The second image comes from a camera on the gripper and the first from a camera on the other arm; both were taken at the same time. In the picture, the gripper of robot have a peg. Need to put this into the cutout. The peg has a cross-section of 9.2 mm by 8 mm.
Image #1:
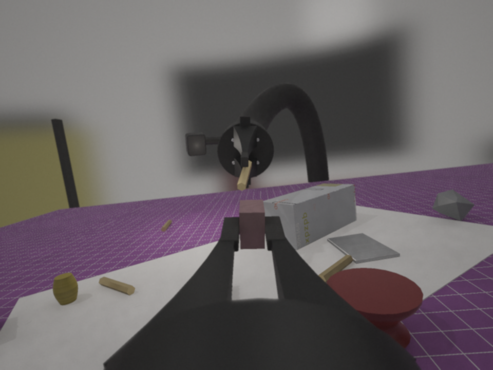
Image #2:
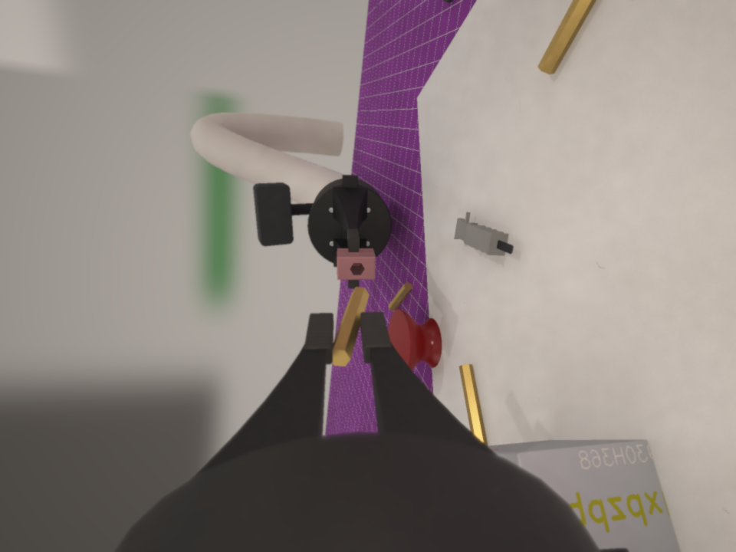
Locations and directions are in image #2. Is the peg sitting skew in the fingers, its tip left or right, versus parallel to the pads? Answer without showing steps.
Right
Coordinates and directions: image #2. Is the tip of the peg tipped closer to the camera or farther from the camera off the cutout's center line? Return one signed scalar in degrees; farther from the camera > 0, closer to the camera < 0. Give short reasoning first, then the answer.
Tip at (360, 293)
50 mm back along its center line: (340, 353)
If it were straight, that would be at (366, 340)
The difference has a component of 11.6 px farther from the camera
At about 2.21 px/mm, that's 11.6 / 2.21 = 5.2 mm
Its back end leans asin(5.2 / 50) = 6° that way, so its tip points closer to the camera
Answer: -6
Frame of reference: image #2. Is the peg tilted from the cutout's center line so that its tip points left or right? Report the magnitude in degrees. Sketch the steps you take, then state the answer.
Tip at (360, 293)
50 mm back along its center line: (340, 353)
If it were straight, that would be at (366, 340)
The difference has a component of 27.3 px left
At about 2.5 px/mm, that's 27.3 / 2.5 = 10.9 mm
Its back end leans asin(10.9 / 50) = 13° that way, so its tip points right
Answer: 13° right
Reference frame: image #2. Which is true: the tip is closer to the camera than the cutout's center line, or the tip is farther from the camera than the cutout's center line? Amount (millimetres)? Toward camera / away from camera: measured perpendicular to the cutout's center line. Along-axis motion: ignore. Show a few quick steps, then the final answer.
Image #2: tip at (360, 293), cutout at (357, 269)
Image #1: tip at (241, 186), cutout at (251, 217)
Let g be the gap along the axis, d the offset away from image #2's camera, and s the offset to the right in image #2
s ≈ 0.0 mm
In image #2 it looks 12.9 mm out along the axis: 0.31 g + 0.95 d = 12.9
In image #1 it looks 29.6 mm out along the axis: 0.41 g - 0.13 d - 0.9 s = 29.6
Solving: g = 69.3 mm, d = -9.0 mm
Answer: 9.0 mm closer
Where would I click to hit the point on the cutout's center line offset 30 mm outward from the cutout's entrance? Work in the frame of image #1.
(251, 202)
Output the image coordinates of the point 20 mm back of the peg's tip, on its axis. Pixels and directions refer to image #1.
(244, 177)
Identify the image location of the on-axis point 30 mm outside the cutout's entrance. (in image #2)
(359, 284)
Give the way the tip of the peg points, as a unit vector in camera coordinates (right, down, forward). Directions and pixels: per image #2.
[0.14, -0.44, 0.89]
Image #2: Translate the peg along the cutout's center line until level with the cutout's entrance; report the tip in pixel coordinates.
(355, 256)
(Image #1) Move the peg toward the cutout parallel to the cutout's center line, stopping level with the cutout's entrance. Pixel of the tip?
(239, 215)
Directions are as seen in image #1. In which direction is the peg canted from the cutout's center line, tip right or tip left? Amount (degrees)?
7° left
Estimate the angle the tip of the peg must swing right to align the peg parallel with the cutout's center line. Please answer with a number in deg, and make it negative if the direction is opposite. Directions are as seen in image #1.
+7
